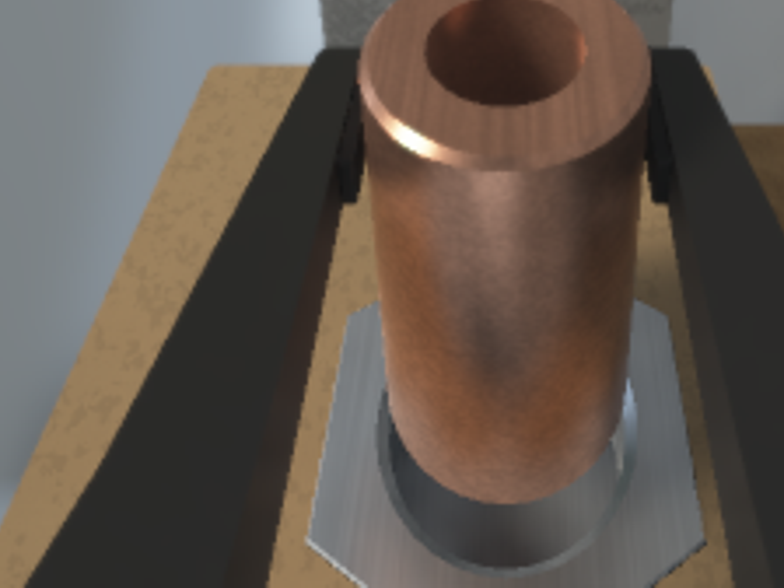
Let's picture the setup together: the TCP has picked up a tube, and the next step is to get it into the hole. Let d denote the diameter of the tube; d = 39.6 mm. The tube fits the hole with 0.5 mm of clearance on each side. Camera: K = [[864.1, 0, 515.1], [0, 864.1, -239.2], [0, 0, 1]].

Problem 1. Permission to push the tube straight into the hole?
Yes. It's lined up and straight, so guide it straight in.
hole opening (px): (507,415)
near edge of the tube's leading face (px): (507,503)
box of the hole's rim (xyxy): [388, 302, 625, 559]
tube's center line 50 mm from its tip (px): (505,136)
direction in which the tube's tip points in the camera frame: [0.00, 0.92, 0.39]
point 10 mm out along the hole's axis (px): (507,377)
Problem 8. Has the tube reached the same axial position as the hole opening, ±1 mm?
no
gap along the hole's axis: 13 mm
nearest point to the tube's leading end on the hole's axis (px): (506,364)
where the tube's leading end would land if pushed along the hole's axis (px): (507,414)
